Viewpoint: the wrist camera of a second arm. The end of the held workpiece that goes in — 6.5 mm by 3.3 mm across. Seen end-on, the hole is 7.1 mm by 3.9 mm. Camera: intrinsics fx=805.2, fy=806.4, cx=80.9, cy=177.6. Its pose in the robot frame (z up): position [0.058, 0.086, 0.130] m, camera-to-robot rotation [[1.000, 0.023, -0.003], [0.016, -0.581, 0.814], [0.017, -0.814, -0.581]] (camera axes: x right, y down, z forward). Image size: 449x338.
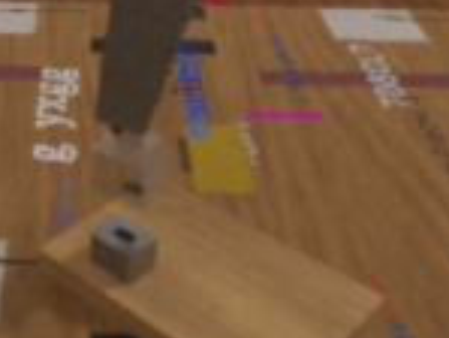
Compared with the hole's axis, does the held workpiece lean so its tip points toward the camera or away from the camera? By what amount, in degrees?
9° away
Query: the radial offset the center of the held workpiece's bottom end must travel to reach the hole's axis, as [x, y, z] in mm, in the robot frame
[-3.0, -3.8, 0.0]
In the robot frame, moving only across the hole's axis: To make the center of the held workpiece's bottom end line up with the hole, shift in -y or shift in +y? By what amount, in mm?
3.8 mm -y
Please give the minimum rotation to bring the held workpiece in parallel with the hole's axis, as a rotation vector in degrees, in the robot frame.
[-8, 9, 0]
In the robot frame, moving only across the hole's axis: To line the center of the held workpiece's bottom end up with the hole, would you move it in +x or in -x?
-x
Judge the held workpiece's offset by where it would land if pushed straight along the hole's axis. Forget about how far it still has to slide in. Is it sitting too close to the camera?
No
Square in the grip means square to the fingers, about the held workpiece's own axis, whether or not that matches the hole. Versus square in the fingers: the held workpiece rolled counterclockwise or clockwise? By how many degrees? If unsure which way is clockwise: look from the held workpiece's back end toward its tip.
Can't tell exactly from this view: somewhere between 61° clockwise and 15° clockwise. A closer look or another angle would help.
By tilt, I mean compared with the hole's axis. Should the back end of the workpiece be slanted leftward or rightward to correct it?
It should be slanted rightward.
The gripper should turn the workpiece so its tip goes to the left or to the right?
So the tip goes to the left.
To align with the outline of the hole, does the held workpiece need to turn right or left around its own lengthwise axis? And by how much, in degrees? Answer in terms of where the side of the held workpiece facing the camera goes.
Can't tell exactly from this view: probably between 25° left and 21° right. A closer look or another angle would help.
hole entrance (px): (124, 234)
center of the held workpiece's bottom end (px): (136, 204)
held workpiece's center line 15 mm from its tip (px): (130, 164)
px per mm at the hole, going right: 3.7
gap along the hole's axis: 7.2 mm
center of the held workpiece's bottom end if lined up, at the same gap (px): (125, 213)
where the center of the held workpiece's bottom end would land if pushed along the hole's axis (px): (134, 226)
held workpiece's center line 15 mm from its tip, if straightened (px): (139, 158)
